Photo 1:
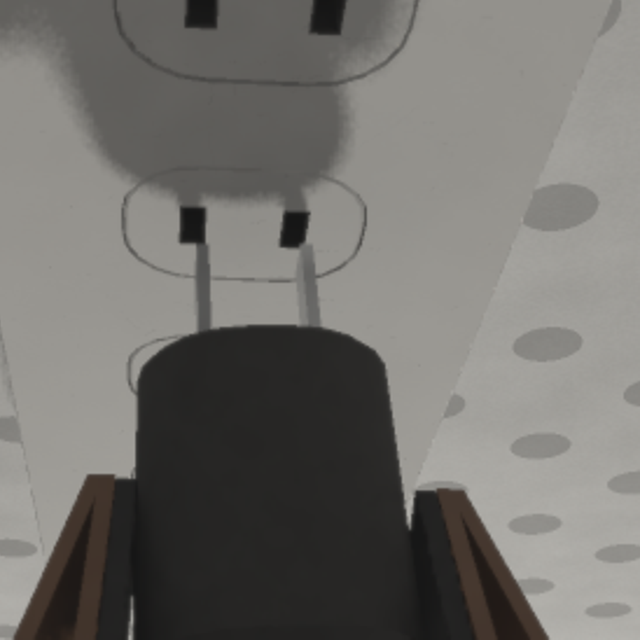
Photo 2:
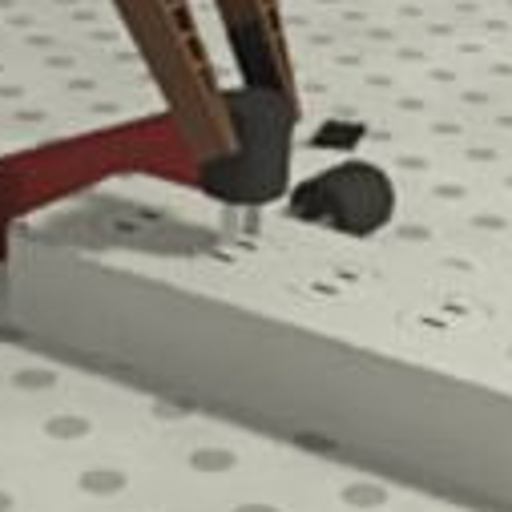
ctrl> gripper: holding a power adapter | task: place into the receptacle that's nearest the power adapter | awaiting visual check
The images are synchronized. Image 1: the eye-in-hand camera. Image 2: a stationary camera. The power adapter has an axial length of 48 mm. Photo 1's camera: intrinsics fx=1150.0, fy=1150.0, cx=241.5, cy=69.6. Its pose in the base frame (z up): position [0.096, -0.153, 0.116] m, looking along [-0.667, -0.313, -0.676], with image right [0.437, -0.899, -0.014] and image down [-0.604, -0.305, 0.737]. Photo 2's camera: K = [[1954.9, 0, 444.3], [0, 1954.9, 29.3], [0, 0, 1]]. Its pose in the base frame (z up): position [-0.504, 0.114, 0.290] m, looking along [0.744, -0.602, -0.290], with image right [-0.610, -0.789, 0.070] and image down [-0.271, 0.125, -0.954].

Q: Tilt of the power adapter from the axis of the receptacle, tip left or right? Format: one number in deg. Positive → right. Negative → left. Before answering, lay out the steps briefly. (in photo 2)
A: Tip at (239, 241)
30 mm back along its center line: (246, 152)
If it were straight, that would be at (243, 154)
The difference has a component of 2.9 px right
At about 3.15 px/mm, that's 2.9 / 3.15 = 0.9 mm
Its tail end leans asin(0.9 / 30) = 2° that way, so its tip points left
=> -2

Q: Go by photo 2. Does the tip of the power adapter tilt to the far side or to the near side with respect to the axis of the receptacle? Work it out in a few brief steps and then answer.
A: If it were straight, the power adapter would be seen about 67° from end-on
It's seen about 70° from end-on
Its tail end leans 70 - 67 = 3° to the far side, so its tip points to the near side
=> Near side

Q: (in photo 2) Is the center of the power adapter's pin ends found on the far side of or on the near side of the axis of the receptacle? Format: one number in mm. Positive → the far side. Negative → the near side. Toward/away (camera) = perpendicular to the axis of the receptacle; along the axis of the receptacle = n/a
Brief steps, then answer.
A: Photo 2: tip at (239, 241), receptacle at (233, 250)
Photo 1: tip at (252, 256), receptacle at (243, 227)
Let g be the gap along the axis, d the offset away from photo 2's camera, and s the offset to the right in photo 2
s ≈ 1.8 mm
In photo 2 it looks 3.1 mm out along the axis: 0.92 g + 0.4 d = 3.1
In photo 1 it looks 1.2 mm across the axis (right is positive): 0.85 d + 0.53 s = 1.2
Solving: g = 3.2 mm, d = 0.3 mm
=> 0.3

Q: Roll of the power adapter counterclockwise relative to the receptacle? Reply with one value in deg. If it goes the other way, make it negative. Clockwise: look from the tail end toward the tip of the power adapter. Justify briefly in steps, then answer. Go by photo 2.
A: Across its tip, its midline runs from (232, 238) to (247, 243)
Matched to the receptacle, that would run from (231, 238) to (247, 243)
So it's rolled about 1° clockwise
=> -1

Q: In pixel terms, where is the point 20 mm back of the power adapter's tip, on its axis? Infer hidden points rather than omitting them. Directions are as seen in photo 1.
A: (262, 407)

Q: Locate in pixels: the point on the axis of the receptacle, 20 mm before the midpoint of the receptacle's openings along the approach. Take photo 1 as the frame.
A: (241, 374)

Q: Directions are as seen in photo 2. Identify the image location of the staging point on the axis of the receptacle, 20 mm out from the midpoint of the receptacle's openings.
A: (236, 193)

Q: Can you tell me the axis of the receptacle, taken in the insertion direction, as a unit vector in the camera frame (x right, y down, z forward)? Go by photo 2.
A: [-0.07, 0.95, 0.29]

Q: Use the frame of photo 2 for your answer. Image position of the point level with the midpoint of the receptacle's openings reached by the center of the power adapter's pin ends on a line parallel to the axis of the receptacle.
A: (239, 250)

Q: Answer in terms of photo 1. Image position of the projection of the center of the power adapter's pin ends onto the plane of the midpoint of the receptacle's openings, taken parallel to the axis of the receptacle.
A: (253, 234)
